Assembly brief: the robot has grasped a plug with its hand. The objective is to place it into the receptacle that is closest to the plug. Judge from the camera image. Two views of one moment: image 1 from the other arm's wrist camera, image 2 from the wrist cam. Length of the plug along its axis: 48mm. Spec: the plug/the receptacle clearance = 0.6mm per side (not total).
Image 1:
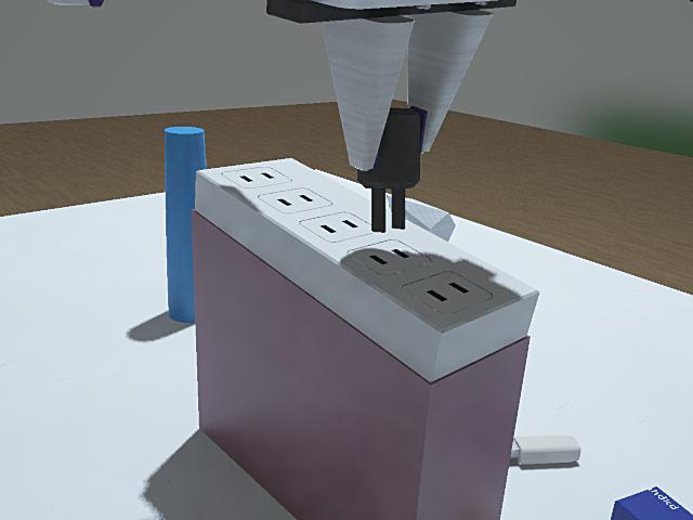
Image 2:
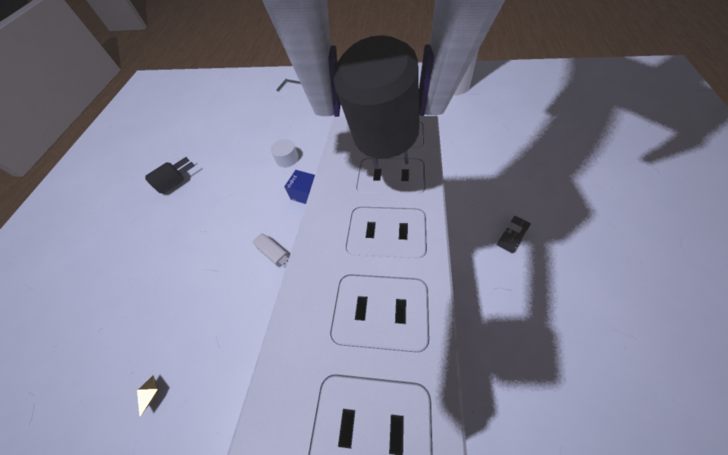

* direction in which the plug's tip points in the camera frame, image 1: [0.01, 0.99, 0.16]

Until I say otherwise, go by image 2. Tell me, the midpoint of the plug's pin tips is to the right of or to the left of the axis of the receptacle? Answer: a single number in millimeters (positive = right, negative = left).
-0.1
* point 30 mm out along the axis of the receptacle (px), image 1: (401, 188)
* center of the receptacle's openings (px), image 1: (389, 256)
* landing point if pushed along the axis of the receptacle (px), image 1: (384, 253)
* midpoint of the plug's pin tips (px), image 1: (388, 230)
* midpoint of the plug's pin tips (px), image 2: (391, 160)
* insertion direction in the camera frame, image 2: [0.07, 0.62, 0.78]

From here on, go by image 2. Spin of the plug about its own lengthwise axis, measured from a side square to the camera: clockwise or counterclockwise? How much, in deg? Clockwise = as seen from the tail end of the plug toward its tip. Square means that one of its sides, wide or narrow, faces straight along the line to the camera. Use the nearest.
clockwise, 5°
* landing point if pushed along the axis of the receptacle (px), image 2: (391, 179)
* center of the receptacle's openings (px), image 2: (391, 174)

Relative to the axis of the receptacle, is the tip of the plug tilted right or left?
right

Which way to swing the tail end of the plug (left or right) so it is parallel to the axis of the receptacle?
right

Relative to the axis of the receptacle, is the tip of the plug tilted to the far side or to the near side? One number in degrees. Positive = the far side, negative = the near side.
18

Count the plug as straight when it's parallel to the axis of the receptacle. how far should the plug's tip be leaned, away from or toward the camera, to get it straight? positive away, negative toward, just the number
-18°
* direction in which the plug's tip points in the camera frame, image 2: [0.19, 0.35, 0.92]
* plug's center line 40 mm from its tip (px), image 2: (377, 84)
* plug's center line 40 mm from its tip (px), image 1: (388, 130)
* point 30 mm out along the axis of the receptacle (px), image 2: (391, 114)

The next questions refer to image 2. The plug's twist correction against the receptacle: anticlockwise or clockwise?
The twist correction is clockwise.

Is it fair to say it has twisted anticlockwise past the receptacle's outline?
Yes

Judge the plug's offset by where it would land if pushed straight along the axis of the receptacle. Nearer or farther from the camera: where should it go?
farther

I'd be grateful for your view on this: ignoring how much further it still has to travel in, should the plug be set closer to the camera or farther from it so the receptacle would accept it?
farther

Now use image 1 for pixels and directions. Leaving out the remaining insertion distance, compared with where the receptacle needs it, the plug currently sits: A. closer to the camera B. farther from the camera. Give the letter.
B

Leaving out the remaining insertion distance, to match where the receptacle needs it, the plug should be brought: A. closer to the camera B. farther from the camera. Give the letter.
A

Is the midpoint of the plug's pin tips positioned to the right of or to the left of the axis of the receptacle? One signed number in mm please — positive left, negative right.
2.2

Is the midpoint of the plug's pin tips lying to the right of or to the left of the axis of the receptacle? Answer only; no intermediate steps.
left
